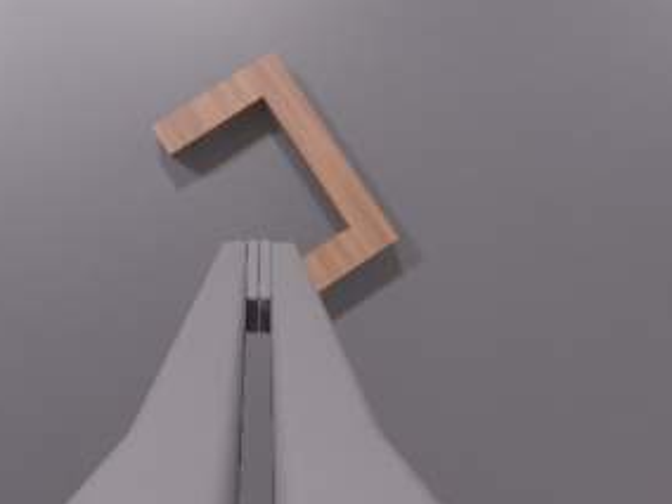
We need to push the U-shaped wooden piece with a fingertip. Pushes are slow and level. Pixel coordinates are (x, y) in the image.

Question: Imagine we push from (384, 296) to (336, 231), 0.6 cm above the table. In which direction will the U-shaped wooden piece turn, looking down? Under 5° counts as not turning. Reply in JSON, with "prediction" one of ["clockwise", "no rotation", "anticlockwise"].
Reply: {"prediction": "no rotation"}
